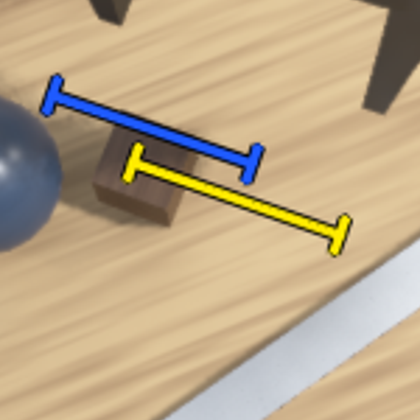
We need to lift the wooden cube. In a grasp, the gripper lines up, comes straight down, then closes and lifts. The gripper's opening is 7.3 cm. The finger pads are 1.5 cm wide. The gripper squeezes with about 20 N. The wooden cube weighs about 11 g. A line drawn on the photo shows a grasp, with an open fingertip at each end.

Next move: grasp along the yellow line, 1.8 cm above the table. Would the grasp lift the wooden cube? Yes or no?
No
